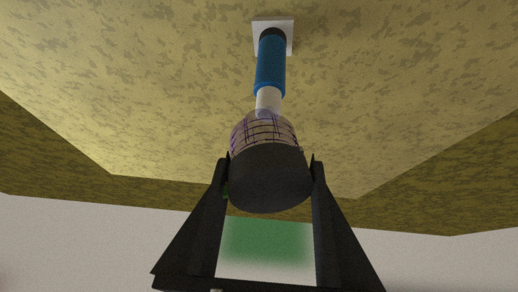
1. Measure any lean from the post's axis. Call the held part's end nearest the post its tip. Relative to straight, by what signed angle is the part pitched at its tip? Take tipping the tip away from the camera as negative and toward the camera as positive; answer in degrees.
-14°
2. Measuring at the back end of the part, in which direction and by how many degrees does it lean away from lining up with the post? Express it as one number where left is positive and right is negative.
-10°
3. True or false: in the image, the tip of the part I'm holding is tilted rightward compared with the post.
False
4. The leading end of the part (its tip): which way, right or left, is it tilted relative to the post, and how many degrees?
Left, 10°
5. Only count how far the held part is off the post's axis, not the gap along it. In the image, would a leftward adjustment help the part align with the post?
No
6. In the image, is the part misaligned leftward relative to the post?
Yes
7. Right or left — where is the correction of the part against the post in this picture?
Right
